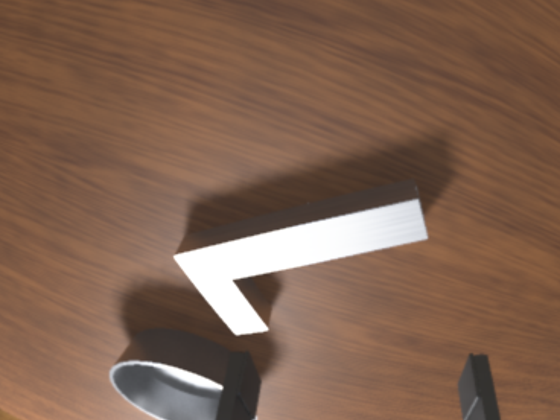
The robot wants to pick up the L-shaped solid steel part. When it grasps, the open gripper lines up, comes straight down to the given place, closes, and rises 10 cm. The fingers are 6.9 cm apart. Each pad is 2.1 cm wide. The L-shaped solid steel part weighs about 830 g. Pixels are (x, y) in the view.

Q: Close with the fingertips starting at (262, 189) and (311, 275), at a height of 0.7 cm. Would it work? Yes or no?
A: Yes
